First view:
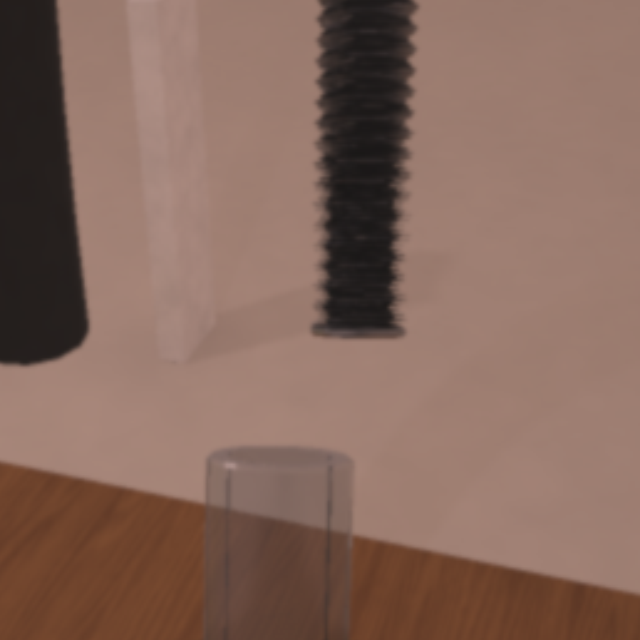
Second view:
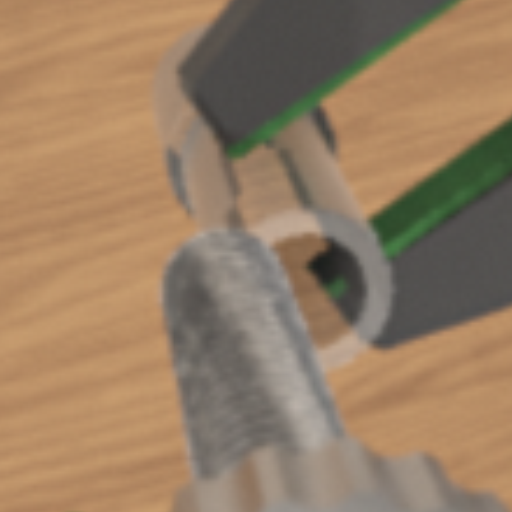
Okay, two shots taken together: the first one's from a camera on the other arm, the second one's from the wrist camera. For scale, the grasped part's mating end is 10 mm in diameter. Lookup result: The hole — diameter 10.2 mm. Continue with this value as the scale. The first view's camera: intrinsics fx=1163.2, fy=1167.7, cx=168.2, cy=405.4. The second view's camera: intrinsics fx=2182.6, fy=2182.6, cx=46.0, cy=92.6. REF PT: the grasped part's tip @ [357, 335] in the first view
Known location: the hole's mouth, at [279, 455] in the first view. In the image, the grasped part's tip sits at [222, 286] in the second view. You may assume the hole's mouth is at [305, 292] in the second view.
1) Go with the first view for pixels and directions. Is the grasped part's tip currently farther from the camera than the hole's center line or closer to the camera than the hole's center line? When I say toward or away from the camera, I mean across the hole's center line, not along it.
farther

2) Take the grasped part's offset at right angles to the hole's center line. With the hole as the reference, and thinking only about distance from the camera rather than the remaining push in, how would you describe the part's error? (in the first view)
Further from the camera than the target

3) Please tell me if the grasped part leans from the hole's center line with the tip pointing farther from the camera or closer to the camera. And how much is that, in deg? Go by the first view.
0 degrees

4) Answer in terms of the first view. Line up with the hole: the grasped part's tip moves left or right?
left
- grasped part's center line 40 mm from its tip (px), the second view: [282, 501]

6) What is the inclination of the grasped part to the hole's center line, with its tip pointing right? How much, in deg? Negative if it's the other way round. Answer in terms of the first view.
0
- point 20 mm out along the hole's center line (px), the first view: [284, 250]
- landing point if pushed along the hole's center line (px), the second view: [210, 242]
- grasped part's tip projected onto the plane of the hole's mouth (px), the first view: [354, 450]
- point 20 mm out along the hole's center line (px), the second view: [339, 379]
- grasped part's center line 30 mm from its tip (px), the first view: [366, 27]
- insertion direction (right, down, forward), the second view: [-0.01, -0.23, 0.97]

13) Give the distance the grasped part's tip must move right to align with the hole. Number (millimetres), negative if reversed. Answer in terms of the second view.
6.0

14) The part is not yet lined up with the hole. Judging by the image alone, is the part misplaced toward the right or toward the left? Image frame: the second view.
Toward the left
